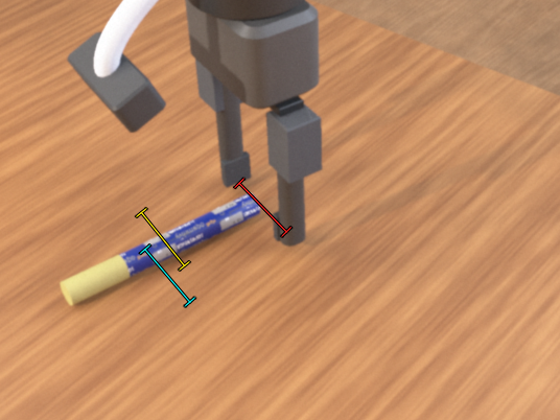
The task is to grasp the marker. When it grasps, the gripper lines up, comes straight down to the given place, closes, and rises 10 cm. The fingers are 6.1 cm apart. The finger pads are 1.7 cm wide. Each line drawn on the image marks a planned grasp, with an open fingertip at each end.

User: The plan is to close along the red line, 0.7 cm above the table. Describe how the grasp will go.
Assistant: It's held firmly, and lifts cleanly.
